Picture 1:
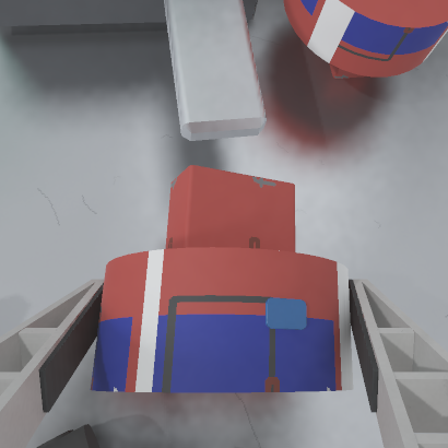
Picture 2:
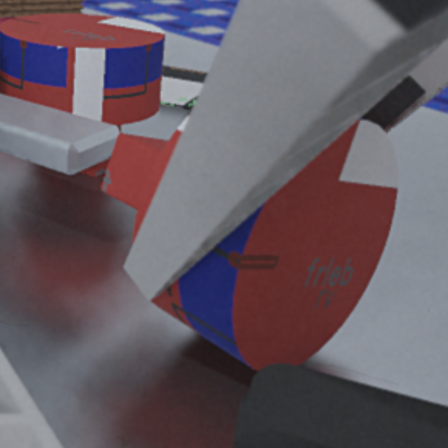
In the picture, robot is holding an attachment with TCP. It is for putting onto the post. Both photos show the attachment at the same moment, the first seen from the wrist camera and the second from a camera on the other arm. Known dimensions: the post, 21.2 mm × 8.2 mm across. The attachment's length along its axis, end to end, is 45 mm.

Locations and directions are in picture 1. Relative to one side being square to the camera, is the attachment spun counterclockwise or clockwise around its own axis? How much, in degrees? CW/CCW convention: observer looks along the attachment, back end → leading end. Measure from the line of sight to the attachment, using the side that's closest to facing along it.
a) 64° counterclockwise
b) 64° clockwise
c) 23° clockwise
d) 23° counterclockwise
c
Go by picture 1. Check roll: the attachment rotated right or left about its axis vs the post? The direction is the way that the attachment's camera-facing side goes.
right
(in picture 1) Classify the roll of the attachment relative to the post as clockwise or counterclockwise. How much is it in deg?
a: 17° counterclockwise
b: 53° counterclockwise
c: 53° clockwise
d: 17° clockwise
d
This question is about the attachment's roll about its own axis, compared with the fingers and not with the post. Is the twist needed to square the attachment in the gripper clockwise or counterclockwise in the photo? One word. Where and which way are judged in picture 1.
counterclockwise
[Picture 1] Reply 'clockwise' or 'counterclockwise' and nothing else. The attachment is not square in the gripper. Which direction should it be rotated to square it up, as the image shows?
counterclockwise
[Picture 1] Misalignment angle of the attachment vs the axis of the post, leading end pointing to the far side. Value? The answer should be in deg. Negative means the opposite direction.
-1
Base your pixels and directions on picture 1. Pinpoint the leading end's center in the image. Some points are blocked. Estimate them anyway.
(233, 182)
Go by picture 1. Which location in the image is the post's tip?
(225, 134)
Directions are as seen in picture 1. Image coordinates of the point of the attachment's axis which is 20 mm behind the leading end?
(230, 266)
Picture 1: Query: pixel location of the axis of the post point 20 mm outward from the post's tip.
(238, 210)
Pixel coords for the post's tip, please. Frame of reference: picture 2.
(100, 151)
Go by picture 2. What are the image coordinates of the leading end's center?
(146, 166)
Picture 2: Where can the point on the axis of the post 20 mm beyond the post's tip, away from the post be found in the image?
(172, 173)
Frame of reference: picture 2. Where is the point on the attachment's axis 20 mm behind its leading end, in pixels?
(215, 198)
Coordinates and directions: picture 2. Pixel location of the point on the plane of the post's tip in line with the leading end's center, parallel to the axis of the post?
(100, 151)
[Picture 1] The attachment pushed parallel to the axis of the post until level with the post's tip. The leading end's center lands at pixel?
(225, 134)
